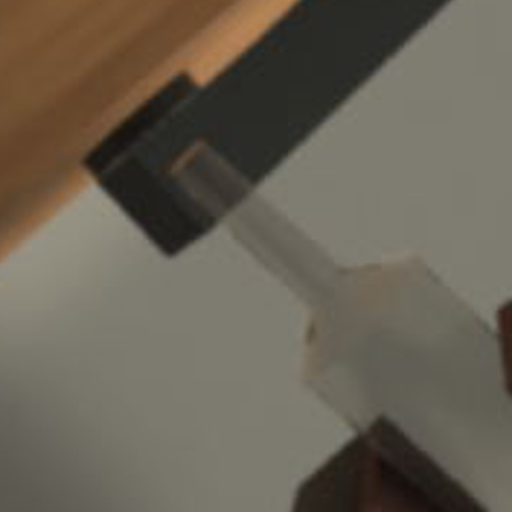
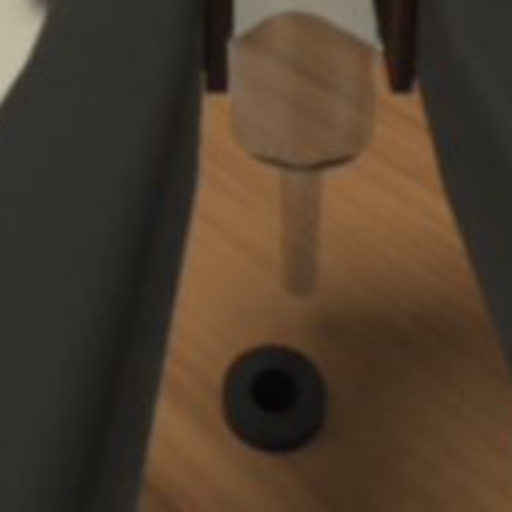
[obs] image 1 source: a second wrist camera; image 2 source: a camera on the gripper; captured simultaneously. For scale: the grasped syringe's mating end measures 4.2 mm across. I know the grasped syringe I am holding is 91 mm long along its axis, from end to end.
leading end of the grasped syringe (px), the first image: x=185, y=157
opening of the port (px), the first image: x=149, y=133
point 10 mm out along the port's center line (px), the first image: x=249, y=241
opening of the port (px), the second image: x=274, y=390
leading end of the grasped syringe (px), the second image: x=299, y=283
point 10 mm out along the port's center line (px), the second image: x=281, y=308
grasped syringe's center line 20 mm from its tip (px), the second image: x=302, y=104
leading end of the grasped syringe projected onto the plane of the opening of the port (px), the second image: x=297, y=305
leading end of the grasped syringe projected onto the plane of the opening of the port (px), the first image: x=159, y=129
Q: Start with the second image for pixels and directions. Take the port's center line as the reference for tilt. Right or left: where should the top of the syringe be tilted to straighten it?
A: right
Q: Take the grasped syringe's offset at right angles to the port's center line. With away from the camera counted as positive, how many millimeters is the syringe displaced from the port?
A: 9.3 mm
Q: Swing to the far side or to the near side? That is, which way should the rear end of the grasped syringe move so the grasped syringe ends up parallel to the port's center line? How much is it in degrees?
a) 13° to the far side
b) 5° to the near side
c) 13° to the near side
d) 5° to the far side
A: b
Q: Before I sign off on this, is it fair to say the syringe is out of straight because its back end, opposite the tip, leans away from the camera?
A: Yes
